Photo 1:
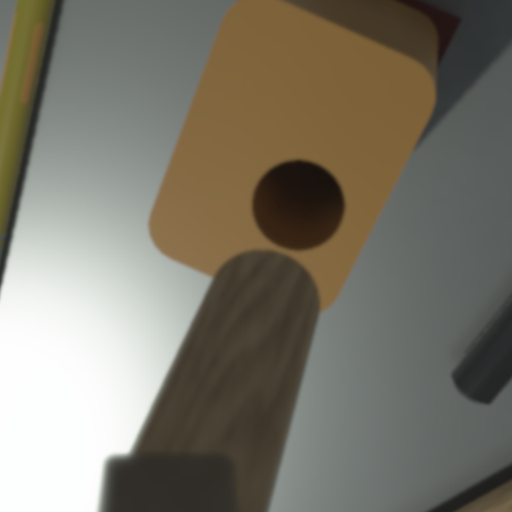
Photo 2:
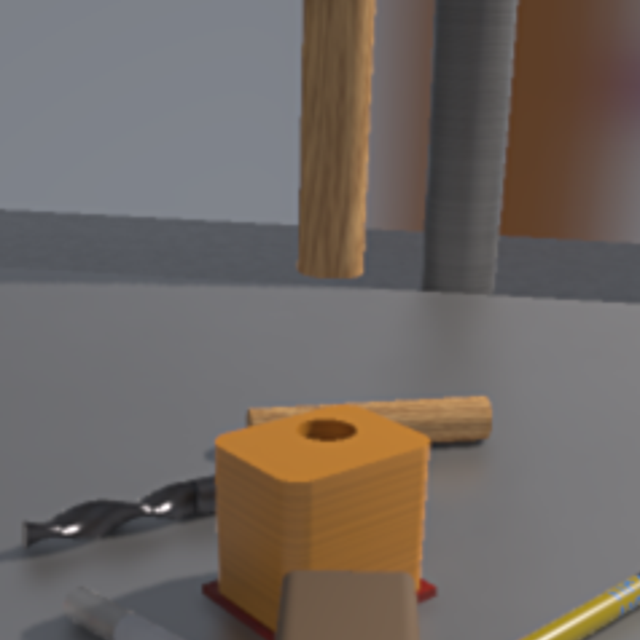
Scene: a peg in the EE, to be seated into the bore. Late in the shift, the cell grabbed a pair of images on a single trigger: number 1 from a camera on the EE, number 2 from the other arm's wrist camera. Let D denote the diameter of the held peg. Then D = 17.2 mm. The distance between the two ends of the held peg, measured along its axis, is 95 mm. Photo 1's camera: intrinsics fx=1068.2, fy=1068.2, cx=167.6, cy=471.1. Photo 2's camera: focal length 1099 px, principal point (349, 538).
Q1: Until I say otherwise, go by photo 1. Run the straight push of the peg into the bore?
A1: Yes. It's lined up and straight, so guide it straight in.

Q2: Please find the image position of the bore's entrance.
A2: (297, 206)

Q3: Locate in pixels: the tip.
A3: (263, 303)

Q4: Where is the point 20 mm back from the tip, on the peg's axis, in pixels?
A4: (241, 362)

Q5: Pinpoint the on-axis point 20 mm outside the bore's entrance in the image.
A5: (284, 244)

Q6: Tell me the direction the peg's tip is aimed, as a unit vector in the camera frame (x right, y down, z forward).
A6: [0.22, -0.54, 0.81]

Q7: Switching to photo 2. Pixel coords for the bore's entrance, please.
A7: (326, 429)

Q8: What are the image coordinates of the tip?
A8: (330, 271)

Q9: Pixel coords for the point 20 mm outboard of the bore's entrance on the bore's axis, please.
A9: (328, 362)

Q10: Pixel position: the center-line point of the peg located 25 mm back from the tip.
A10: (333, 173)

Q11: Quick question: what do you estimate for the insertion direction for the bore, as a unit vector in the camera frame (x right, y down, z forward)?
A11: [-0.03, 0.89, 0.46]

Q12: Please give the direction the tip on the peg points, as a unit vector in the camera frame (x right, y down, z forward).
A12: [-0.04, 0.89, 0.45]

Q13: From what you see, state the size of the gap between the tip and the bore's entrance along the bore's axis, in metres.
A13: 0.045 m

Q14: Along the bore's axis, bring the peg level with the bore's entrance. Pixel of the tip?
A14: (326, 429)

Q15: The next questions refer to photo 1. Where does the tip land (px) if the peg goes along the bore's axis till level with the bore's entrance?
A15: (298, 206)
